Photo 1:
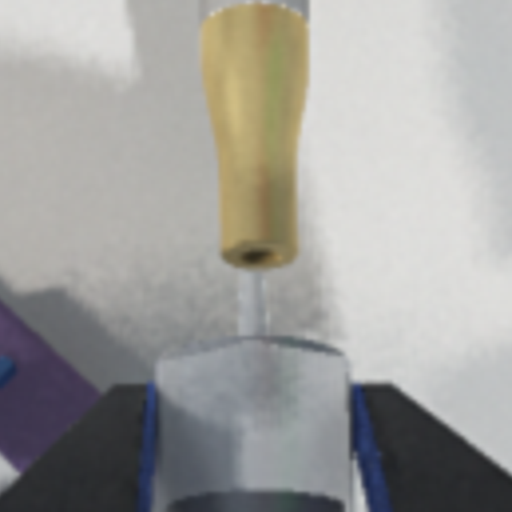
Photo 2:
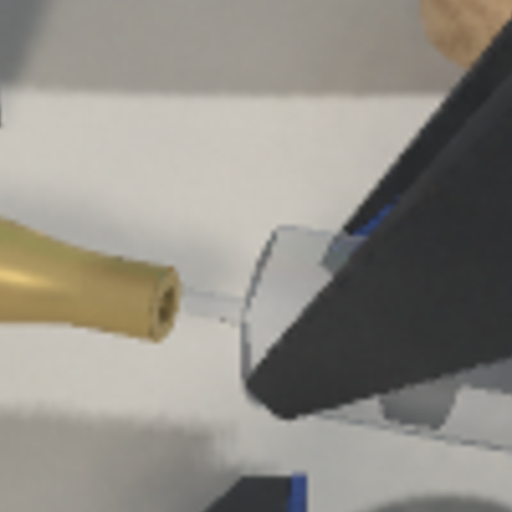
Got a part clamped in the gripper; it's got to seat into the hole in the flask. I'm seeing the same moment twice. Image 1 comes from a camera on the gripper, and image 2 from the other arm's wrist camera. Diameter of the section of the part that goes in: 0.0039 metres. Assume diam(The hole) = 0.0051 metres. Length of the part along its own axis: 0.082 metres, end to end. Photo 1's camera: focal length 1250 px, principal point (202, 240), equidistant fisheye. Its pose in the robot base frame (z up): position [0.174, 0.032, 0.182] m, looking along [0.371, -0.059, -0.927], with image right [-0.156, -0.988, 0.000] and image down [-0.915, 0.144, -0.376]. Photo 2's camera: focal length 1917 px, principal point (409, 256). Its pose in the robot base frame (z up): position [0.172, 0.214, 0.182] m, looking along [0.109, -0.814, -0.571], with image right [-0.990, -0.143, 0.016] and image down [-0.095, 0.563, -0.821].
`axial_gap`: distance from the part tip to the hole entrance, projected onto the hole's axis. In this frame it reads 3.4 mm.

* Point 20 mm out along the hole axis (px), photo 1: (261, 408)
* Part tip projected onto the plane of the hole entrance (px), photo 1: (251, 250)
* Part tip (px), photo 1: (252, 275)
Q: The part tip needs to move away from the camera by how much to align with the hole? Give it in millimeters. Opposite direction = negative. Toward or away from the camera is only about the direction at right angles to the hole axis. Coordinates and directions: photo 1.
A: 2.2
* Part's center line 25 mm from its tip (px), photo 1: (254, 469)
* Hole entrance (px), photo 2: (167, 305)
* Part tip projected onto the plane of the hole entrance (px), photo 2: (162, 296)
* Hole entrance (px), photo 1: (259, 257)
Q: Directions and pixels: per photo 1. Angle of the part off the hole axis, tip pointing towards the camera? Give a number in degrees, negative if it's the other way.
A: -2
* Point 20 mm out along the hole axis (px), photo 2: (309, 334)
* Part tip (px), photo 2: (186, 301)
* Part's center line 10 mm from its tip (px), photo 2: (257, 313)
